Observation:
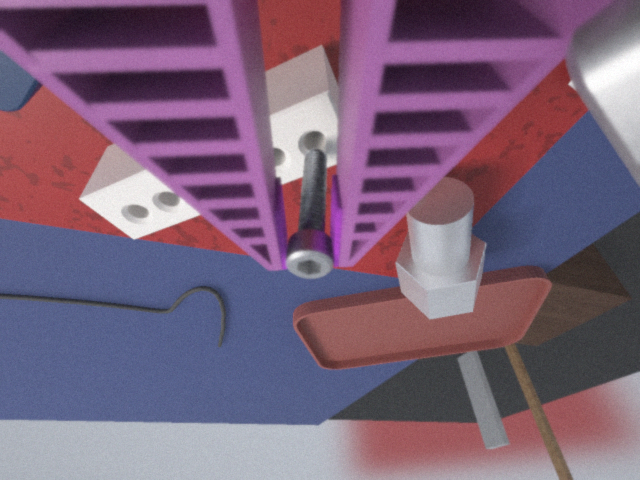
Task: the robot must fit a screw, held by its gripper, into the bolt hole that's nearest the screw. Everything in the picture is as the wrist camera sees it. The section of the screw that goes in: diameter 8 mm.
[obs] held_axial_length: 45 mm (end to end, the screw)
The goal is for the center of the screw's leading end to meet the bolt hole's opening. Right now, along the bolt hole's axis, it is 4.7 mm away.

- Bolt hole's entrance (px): x=315, y=144
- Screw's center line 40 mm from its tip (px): x=310, y=251
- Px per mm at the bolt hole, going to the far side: 2.5
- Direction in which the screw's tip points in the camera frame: [0.03, -0.79, 0.62]
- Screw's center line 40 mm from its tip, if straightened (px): x=323, y=250
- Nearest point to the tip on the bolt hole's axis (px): x=315, y=152
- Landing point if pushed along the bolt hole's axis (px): x=315, y=148
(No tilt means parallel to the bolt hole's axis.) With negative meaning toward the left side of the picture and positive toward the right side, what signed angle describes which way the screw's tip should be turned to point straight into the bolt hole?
-5°
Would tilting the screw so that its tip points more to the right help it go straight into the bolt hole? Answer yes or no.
no
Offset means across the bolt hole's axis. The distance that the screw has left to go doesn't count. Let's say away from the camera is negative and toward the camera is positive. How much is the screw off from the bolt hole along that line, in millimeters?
-1.9 mm
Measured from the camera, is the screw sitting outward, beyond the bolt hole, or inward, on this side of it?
Outward
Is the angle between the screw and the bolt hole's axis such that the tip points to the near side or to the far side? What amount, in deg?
Near side, 1°
